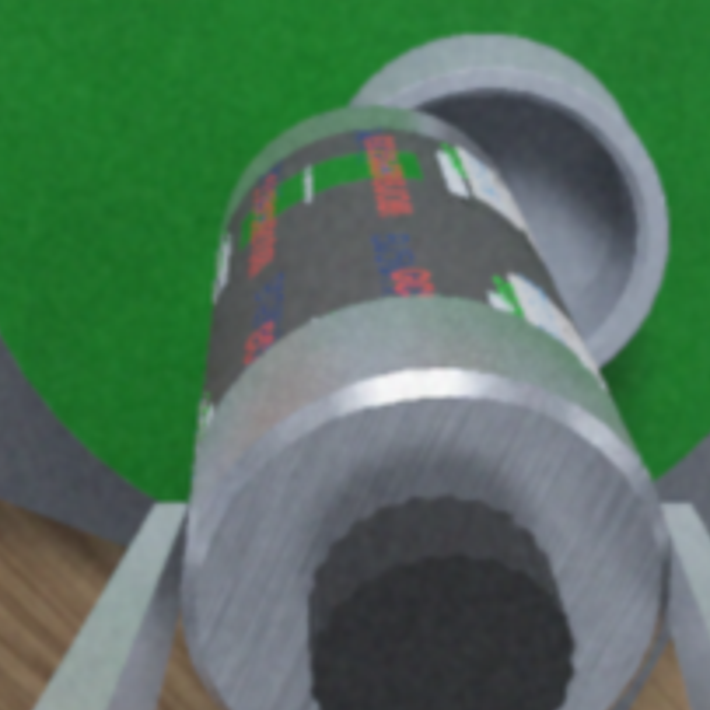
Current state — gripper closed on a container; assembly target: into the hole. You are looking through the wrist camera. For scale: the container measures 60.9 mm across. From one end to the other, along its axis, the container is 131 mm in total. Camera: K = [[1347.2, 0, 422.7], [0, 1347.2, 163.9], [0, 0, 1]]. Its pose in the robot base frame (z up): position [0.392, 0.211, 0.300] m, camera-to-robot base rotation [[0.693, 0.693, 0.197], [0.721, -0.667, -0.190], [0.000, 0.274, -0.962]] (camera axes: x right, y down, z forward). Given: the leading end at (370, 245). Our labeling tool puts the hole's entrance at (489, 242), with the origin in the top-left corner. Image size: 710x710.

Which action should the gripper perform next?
Tilt the container's tail end 6° left and 2° toward the camera, pivoting on its leading end. Move the container 24.8 mm right and 2.8 mm away from the camera. Then guide it straight in.
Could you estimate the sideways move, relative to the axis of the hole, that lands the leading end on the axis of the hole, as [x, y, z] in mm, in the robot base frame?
[18.9, 16.3, 0.0]
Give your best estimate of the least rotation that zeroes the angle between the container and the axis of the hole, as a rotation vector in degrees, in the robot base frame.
[3, -6, 0]
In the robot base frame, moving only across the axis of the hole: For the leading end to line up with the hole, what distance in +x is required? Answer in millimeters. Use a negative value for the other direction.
18.9
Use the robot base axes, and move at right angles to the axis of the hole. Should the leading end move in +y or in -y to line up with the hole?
+y
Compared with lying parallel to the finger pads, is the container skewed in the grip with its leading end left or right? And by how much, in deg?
Left, 6°
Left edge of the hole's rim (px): (340, 245)
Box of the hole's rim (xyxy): [340, 97, 638, 379]
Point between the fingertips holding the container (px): (423, 528)
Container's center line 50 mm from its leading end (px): (389, 353)
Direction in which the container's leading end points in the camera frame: [-0.10, -0.31, 0.95]
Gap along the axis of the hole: 8.5 mm
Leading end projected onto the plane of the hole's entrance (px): (372, 232)
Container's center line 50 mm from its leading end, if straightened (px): (359, 343)
